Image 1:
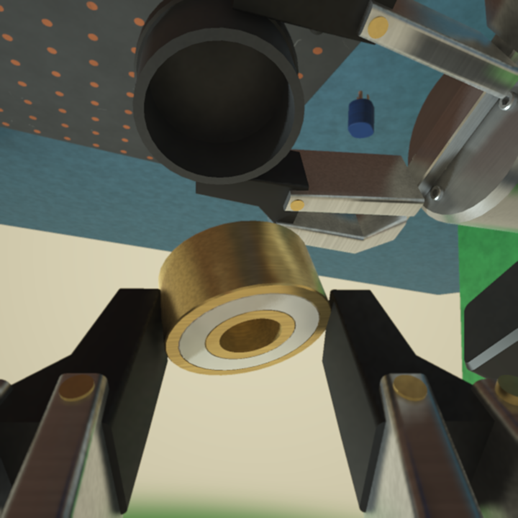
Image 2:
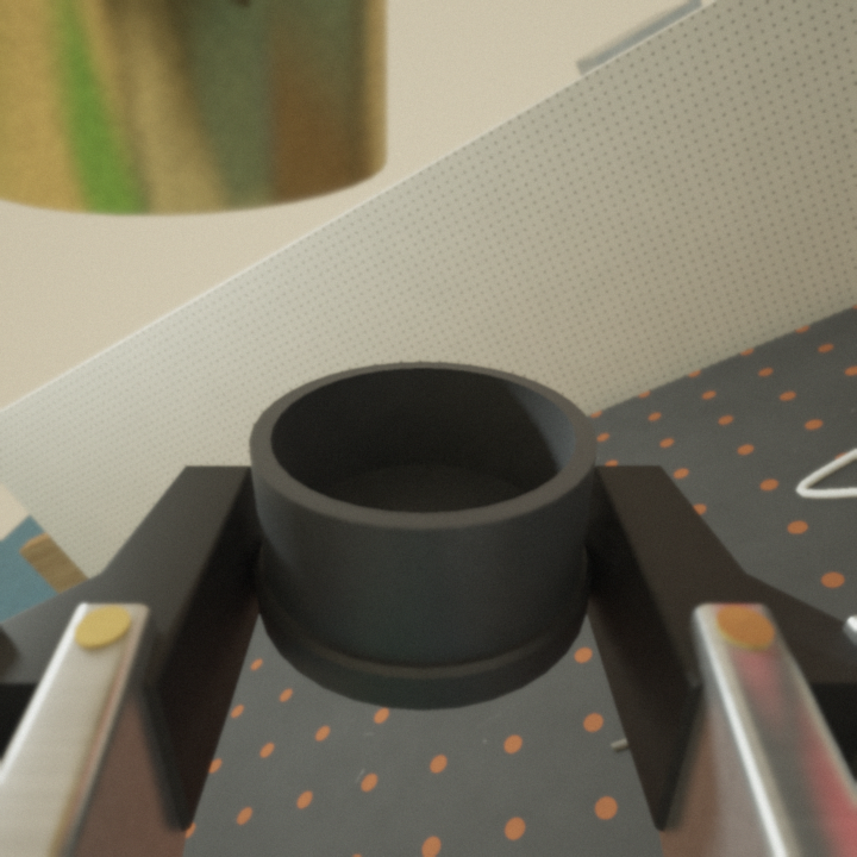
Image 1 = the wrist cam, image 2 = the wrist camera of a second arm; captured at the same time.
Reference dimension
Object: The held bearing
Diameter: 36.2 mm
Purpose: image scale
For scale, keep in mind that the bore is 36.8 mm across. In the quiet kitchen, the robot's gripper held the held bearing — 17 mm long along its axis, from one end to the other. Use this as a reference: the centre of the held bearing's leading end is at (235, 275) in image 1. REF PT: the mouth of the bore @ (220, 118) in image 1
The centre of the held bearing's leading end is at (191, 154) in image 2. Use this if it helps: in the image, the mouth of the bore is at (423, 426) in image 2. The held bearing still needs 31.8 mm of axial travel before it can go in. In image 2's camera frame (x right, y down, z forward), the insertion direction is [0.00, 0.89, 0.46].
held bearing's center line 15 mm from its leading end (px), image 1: (249, 329)

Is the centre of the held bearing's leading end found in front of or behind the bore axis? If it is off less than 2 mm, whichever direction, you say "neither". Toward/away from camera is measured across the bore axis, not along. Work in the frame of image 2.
in front

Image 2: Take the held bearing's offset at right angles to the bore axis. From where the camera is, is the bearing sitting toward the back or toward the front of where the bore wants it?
front

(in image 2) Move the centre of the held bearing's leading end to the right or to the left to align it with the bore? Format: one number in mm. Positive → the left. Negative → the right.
-22.1

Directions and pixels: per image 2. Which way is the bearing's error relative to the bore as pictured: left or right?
Left
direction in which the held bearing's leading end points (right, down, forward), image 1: [-0.23, -0.75, 0.63]
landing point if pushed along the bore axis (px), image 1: (228, 188)
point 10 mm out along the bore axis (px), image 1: (222, 142)

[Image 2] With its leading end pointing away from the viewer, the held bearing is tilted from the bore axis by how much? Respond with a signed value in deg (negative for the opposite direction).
8

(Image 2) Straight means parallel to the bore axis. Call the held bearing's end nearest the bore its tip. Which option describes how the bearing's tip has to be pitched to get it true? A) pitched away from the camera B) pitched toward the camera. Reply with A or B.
B
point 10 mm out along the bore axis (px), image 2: (423, 349)
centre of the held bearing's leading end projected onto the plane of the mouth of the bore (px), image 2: (236, 452)
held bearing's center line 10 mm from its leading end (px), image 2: (172, 28)
